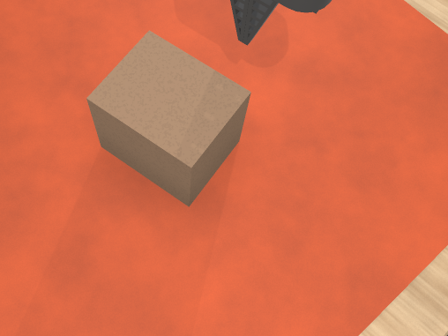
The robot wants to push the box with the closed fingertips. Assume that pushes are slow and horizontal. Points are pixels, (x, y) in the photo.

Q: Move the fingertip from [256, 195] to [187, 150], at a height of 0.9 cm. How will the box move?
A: It slides along with almost no turn.
